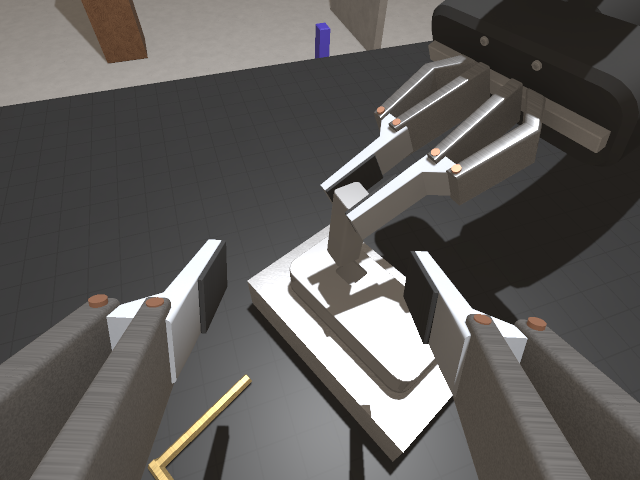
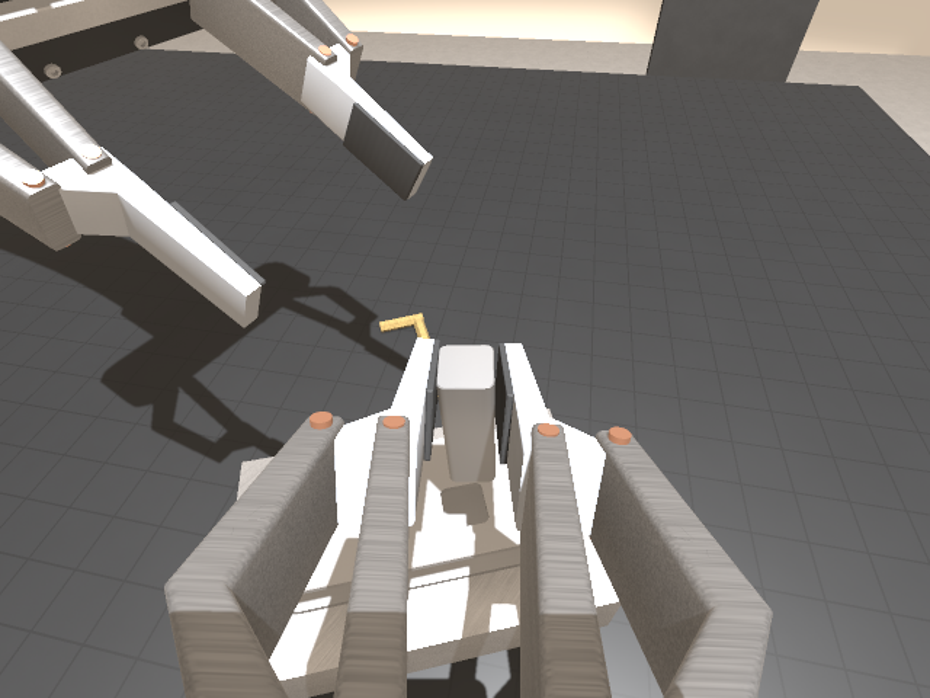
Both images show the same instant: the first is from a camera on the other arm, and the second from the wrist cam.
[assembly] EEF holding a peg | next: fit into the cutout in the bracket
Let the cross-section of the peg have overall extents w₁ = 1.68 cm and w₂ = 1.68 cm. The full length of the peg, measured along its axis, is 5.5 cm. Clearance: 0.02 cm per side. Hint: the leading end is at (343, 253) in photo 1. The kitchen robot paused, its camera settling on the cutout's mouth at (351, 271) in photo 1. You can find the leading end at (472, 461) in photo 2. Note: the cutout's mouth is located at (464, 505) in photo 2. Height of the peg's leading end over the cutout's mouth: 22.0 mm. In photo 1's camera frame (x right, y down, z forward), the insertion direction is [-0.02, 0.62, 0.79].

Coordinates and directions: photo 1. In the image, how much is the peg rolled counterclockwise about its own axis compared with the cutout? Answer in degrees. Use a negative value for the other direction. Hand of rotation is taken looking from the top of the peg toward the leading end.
-13

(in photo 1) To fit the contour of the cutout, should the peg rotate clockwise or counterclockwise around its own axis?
counterclockwise

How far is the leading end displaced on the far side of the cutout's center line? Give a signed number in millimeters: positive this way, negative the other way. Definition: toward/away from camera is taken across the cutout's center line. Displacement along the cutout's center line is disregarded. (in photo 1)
-1.5

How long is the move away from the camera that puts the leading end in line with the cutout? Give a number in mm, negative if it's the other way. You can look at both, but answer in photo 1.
1.5

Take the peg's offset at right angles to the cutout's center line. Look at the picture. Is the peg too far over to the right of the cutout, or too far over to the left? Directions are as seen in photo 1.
left

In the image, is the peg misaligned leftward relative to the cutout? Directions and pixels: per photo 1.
Yes

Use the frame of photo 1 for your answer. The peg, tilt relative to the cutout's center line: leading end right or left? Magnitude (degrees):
left, 2 degrees
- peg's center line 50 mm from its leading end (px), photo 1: (352, 201)
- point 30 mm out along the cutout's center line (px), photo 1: (355, 246)
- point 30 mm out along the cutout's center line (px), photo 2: (462, 466)
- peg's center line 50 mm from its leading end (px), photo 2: (466, 377)
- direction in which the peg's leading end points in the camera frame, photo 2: [0.05, 0.70, 0.72]
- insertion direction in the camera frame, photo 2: [0.01, 0.71, 0.71]
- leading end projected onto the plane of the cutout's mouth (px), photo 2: (472, 489)
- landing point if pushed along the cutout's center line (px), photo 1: (340, 272)
